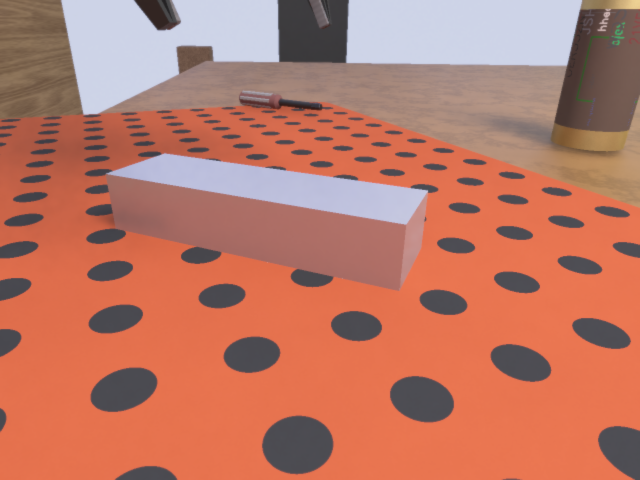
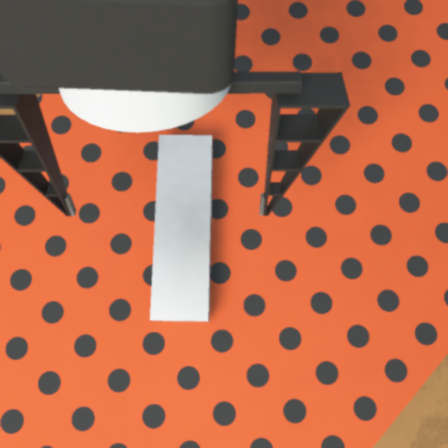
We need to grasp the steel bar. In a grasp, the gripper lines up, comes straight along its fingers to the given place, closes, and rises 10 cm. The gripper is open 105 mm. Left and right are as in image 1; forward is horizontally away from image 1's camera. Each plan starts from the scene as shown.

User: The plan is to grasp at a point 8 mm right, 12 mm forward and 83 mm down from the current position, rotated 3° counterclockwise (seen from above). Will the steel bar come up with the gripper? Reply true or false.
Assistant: true

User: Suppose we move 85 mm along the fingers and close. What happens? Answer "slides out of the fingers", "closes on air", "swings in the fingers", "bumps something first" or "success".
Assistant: swings in the fingers

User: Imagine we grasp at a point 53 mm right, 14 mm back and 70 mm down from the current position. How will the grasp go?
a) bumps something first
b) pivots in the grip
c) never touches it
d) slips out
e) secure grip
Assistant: b

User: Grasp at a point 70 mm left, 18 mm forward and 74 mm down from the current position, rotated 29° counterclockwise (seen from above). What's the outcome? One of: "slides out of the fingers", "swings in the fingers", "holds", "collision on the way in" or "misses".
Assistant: slides out of the fingers

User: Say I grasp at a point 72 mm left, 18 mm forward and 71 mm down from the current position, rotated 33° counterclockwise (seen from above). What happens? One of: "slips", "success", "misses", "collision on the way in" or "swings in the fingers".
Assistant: slips

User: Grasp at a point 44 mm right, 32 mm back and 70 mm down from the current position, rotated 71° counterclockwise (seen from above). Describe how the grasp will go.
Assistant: A finger hits the steel bar on the way in.

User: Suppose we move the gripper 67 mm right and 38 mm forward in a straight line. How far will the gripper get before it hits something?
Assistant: All the way

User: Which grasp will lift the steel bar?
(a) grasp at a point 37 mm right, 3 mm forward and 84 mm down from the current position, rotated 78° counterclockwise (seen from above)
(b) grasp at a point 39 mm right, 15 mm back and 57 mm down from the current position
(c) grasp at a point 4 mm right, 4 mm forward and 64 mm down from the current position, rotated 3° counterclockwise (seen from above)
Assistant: (c)
